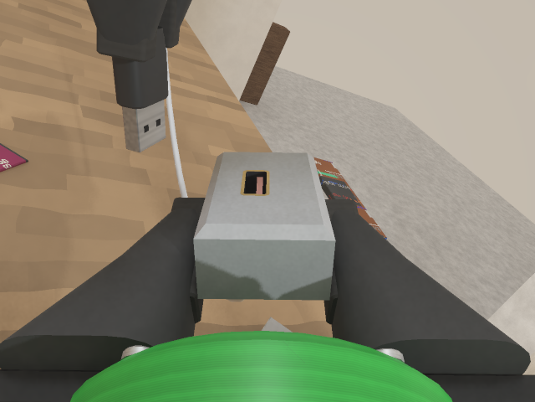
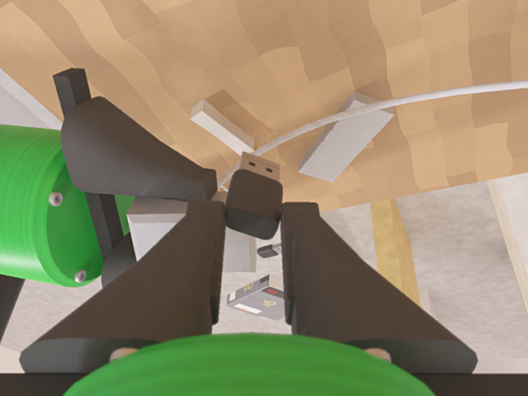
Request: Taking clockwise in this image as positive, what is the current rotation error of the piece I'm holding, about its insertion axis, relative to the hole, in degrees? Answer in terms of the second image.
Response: +22°
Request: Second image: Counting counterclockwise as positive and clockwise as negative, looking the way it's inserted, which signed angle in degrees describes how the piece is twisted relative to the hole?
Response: -22°
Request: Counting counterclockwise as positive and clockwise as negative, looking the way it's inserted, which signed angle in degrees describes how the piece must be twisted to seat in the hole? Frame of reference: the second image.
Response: 22°
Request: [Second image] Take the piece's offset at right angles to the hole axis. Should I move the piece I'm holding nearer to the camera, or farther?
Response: I should move it farther.
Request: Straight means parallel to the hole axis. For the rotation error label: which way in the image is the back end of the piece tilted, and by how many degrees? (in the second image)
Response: Left, 3°
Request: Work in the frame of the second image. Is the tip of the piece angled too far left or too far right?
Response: Too far right
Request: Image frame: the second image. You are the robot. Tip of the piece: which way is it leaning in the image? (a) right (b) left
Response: a
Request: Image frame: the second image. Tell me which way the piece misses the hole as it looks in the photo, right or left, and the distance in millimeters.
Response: Right, 17.6 millimeters
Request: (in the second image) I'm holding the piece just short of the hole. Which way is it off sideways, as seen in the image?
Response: Right.
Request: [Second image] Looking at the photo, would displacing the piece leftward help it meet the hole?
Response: Yes
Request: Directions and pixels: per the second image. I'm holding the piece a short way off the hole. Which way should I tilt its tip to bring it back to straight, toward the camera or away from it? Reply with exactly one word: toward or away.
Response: away
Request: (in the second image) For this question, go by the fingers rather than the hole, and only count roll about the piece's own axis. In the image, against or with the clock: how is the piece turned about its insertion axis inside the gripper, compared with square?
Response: with the clock
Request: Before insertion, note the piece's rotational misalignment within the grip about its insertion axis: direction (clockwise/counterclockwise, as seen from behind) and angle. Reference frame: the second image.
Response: Clockwise, 20°
